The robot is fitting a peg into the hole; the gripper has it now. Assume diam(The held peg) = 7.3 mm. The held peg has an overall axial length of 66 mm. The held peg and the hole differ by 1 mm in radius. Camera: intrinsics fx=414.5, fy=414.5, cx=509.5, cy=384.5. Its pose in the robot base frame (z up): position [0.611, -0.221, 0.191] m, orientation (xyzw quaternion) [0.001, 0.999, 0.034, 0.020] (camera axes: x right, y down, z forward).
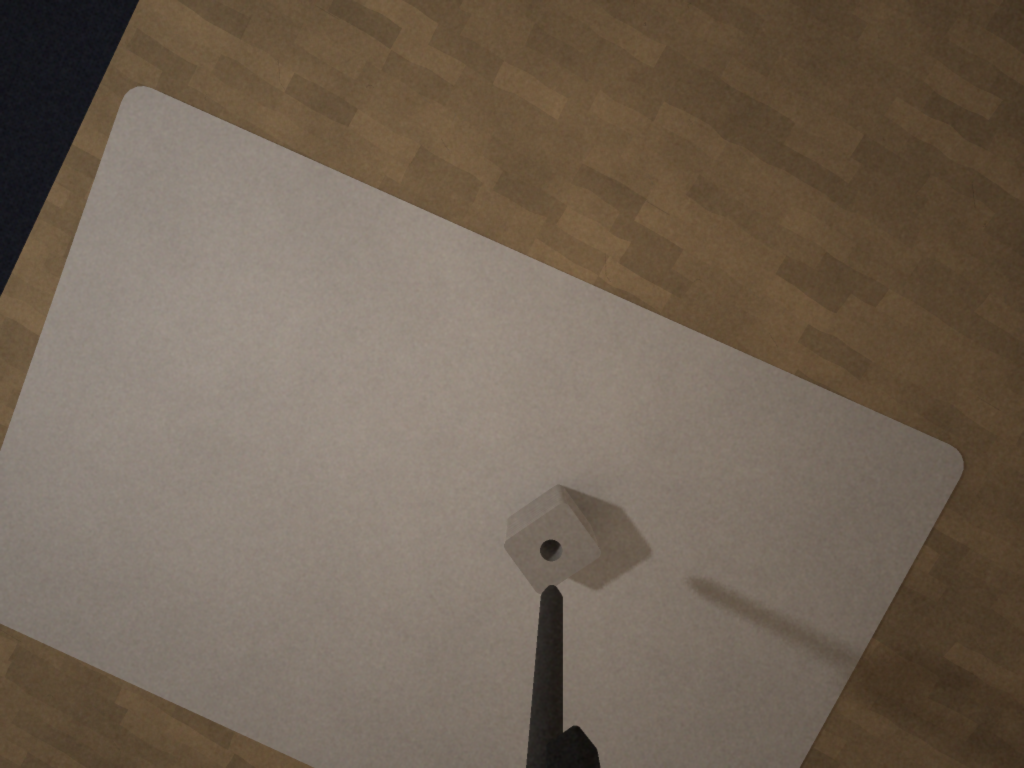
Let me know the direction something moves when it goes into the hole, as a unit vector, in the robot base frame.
[0.00, 0.00, -1.00]
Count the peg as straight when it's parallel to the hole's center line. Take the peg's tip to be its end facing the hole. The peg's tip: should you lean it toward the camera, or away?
away
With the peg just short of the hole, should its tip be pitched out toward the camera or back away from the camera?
Back away from the camera
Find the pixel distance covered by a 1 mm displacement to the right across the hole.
2.4
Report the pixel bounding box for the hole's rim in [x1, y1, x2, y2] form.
[539, 539, 562, 561]
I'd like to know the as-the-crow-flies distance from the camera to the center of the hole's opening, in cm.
18.5 cm
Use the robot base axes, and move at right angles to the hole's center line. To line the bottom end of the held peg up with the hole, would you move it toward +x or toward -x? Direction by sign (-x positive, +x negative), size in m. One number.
+0.0017
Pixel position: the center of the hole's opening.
(551, 550)
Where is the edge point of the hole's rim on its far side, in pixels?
(552, 561)
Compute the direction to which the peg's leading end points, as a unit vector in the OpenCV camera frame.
[0.13, -0.13, 0.98]
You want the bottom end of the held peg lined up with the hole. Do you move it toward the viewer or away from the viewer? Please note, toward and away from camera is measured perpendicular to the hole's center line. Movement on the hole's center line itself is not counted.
Away
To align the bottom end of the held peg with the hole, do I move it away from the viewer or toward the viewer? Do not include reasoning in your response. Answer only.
Away
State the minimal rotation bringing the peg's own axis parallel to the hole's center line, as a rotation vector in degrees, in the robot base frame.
[4, -5, 0]
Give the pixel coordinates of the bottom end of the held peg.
(552, 590)
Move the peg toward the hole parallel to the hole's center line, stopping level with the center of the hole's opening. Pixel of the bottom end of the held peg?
(547, 544)
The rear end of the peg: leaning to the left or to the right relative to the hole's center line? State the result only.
Left
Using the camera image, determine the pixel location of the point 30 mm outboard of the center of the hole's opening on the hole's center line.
(556, 591)
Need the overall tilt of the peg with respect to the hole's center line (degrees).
6 degrees
